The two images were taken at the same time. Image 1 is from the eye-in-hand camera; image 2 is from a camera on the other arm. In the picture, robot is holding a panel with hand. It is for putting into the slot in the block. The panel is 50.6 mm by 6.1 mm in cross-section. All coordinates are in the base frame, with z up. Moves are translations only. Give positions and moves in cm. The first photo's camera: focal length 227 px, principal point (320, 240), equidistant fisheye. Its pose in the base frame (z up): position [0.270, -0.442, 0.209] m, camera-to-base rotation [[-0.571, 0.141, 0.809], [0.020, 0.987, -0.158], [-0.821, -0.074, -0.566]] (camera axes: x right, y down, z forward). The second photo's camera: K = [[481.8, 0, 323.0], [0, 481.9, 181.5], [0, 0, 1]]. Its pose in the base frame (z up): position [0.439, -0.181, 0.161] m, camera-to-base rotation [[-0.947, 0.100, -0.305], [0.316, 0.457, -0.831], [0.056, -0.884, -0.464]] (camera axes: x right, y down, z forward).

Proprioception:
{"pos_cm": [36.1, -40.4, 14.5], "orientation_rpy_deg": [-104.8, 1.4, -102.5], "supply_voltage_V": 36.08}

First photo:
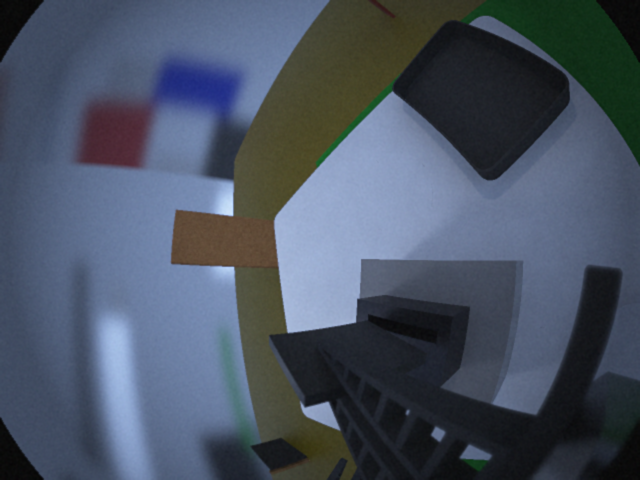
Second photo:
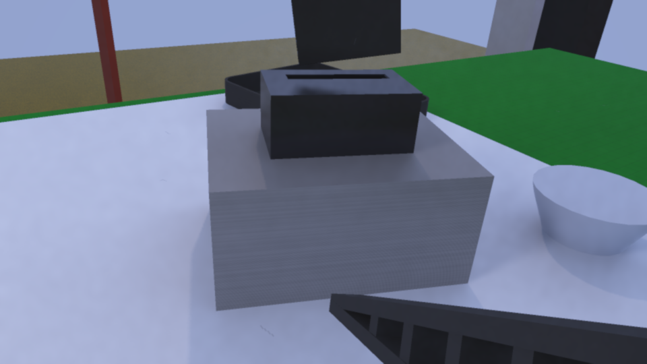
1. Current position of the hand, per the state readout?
[36.1, -40.4, 14.5]
